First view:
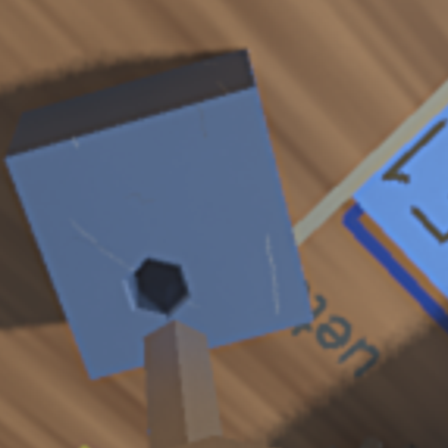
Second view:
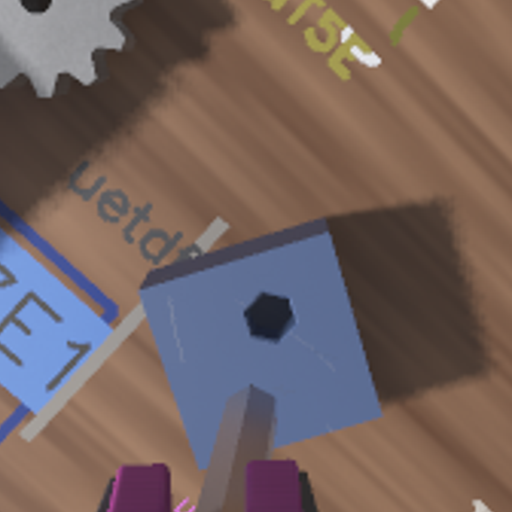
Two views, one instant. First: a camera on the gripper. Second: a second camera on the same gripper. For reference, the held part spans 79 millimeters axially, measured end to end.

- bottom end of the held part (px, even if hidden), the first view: (175, 351)
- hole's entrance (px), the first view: (156, 288)
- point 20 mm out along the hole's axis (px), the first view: (154, 346)
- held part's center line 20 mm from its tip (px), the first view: (183, 429)
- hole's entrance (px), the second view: (271, 317)
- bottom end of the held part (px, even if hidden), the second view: (252, 410)
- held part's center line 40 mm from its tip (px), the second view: (233, 498)
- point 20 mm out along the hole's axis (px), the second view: (270, 340)
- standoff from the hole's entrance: 36.8 mm
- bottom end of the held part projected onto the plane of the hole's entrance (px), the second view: (255, 358)
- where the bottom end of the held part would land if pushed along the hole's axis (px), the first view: (175, 240)
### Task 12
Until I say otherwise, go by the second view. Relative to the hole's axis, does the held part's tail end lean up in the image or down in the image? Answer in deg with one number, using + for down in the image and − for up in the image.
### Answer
1
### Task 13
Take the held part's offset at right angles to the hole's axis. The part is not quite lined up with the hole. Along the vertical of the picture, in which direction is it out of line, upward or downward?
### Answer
Downward
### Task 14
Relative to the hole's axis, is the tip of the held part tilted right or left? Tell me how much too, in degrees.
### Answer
right, 3 degrees
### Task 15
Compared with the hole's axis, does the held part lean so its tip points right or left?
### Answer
right
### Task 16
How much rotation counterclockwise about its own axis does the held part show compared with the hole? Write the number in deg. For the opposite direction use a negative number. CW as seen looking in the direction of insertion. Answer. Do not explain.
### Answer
-15
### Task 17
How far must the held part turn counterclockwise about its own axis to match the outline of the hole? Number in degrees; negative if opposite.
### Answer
15
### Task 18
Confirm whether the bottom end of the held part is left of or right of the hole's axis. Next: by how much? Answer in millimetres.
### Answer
left, 2.8 mm
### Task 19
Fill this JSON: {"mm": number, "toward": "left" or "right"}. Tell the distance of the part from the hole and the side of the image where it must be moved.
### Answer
{"mm": 2.8, "toward": "right"}
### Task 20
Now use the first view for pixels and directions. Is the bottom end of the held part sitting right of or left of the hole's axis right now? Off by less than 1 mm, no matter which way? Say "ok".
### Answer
right
